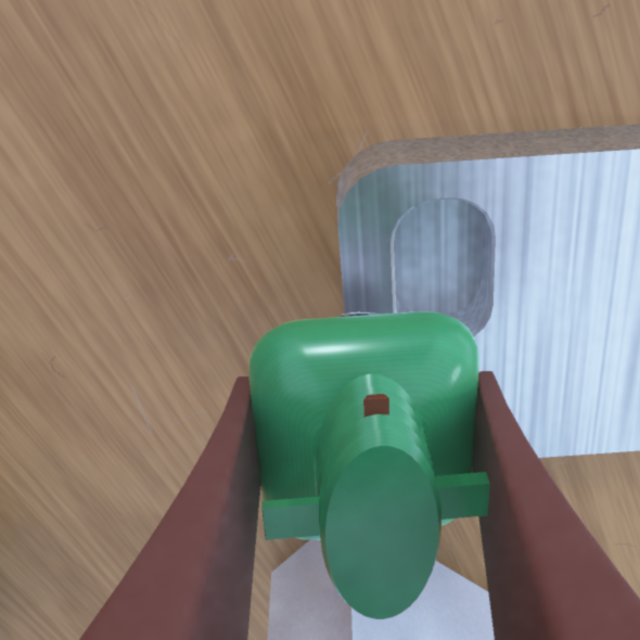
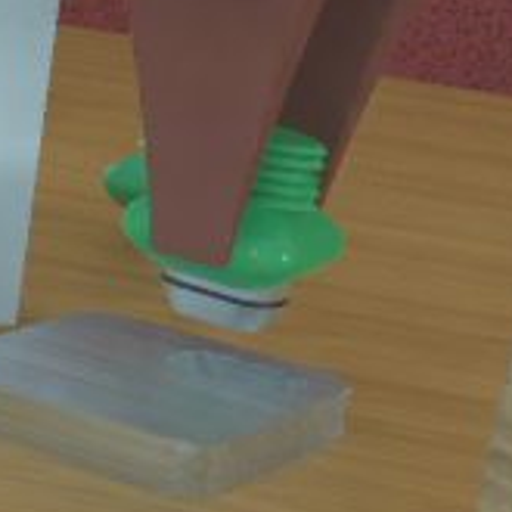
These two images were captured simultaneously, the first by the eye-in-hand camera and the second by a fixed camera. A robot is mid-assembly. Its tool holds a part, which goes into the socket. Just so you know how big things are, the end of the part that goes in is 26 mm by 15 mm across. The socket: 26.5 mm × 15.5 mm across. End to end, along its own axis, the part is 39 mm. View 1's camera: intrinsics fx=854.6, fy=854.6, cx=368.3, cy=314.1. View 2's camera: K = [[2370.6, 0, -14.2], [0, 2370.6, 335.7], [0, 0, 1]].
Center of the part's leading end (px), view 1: (355, 363)
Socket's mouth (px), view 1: (443, 275)
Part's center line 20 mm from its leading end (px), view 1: (367, 442)
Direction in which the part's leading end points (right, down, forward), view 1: [-0.10, -0.52, 0.85]
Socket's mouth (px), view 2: (237, 370)
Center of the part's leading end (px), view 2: (220, 316)
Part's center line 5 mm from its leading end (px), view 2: (223, 292)
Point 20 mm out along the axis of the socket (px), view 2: (253, 270)
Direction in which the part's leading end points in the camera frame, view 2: [-0.12, 0.94, 0.32]
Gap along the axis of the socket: 5.5 mm
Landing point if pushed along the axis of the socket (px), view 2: (215, 342)
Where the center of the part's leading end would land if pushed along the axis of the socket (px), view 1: (354, 344)
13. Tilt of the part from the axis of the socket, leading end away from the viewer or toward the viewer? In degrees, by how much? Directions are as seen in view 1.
1 deg away
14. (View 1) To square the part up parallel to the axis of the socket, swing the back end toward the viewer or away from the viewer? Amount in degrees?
1 deg away
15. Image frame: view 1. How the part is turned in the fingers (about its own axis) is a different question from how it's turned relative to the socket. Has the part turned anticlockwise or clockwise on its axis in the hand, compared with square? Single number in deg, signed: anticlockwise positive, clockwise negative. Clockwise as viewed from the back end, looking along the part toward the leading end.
0
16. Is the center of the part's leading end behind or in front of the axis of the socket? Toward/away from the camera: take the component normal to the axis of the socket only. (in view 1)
Behind
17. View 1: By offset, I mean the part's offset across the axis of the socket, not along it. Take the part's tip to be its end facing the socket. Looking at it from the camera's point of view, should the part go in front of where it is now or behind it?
front
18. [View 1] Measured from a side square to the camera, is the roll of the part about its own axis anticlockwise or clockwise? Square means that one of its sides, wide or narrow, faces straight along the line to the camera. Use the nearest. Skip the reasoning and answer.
Clockwise
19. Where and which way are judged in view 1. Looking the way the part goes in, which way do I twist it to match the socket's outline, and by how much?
Counterclockwise, 2°
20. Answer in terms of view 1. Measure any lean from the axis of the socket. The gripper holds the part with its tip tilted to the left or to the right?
The tip is tilted to the left.
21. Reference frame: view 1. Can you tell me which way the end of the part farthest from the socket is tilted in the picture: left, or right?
Right
